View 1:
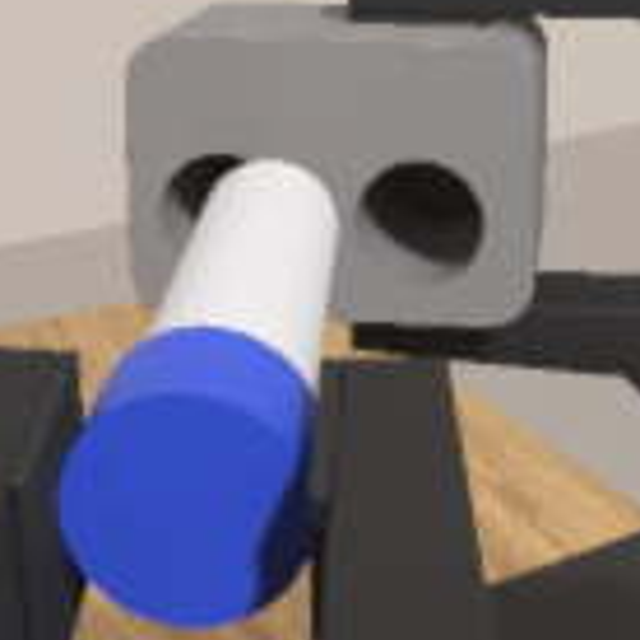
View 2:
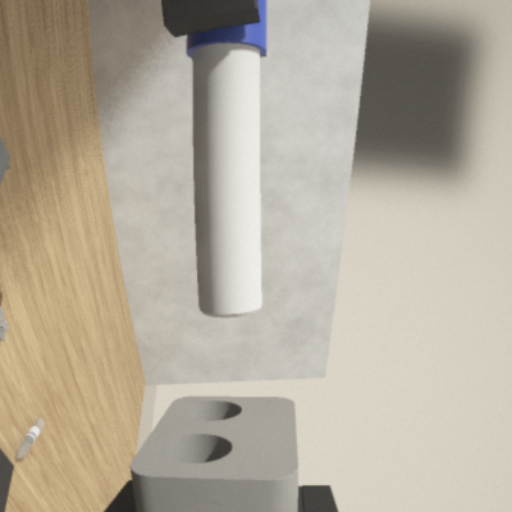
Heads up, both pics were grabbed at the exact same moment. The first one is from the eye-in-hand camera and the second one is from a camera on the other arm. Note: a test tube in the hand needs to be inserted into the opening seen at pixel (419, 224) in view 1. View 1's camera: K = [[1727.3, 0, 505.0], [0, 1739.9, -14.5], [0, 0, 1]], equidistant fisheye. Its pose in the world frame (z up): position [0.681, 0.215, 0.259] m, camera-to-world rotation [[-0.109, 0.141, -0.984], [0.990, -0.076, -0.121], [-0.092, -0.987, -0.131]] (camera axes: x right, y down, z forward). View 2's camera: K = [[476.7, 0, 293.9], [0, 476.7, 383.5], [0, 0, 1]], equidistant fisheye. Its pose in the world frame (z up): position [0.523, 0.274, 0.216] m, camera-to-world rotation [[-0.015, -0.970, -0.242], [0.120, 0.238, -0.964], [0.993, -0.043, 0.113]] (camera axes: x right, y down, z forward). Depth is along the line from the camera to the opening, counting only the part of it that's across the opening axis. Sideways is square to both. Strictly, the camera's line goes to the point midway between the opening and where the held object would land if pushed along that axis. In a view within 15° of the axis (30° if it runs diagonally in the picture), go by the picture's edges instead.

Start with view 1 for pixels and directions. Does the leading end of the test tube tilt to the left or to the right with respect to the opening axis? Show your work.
Leading end at [271, 225]
50 mm back along its center line: [218, 401]
If it were straight, that would be at [143, 388]
The difference has a component of 70.8 px to the right
At about 13.35 px/mm, that's 70.8 / 13.35 = 5.3 mm
Its tail end leans asin(5.3 / 50) = 6° that way, so its leading end points to the left
So: left
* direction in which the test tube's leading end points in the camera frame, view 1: [-0.05, -0.13, 0.99]
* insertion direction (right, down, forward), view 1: [0.06, -0.11, 0.99]
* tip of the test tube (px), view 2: [230, 310]
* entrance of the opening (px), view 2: [196, 447]
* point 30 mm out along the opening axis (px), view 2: [190, 307]
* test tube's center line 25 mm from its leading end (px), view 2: [227, 197]
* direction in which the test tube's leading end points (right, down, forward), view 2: [0.00, 0.92, 0.39]
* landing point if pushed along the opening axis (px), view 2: [232, 427]
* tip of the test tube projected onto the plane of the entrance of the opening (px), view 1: [316, 166]
